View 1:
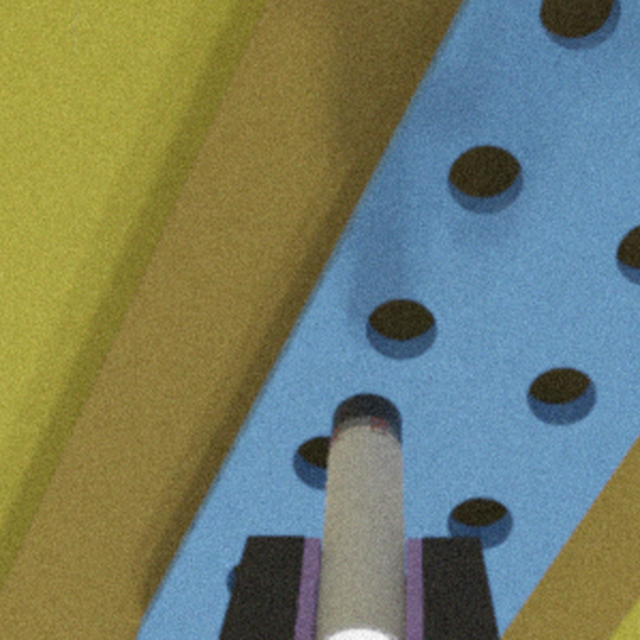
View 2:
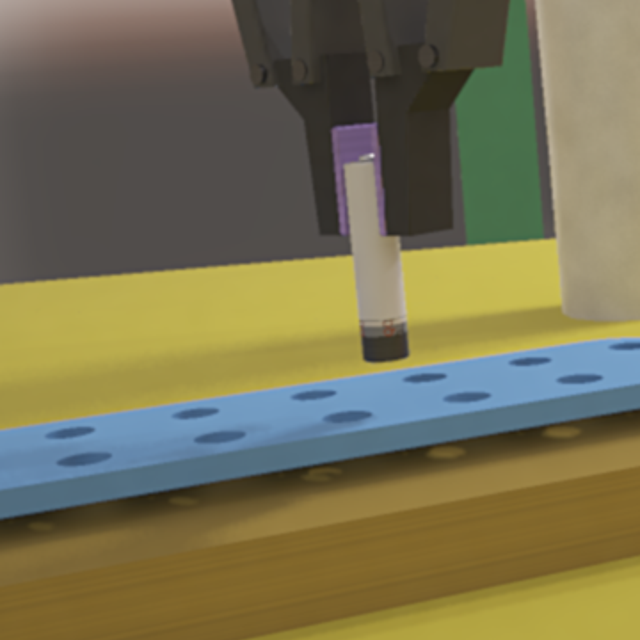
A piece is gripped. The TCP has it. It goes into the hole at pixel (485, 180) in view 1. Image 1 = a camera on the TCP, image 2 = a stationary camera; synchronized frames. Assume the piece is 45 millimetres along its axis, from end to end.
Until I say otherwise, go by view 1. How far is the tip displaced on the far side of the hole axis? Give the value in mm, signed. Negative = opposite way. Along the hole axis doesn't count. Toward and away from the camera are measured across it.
33.2

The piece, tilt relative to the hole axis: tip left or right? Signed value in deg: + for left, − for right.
0

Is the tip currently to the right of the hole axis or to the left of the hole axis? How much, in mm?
left, 19.1 mm

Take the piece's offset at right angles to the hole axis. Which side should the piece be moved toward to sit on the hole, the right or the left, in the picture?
right
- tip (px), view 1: (367, 420)
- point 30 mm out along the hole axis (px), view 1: (503, 282)
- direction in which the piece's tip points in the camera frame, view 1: [0.00, -0.37, 0.93]
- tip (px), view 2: (386, 359)
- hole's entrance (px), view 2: (220, 437)
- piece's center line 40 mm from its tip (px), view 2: (369, 179)
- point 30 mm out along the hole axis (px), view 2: (206, 298)
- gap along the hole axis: 11.6 mm
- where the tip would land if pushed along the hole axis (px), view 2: (390, 410)
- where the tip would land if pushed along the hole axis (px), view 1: (368, 375)

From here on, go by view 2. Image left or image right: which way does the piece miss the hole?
Image right
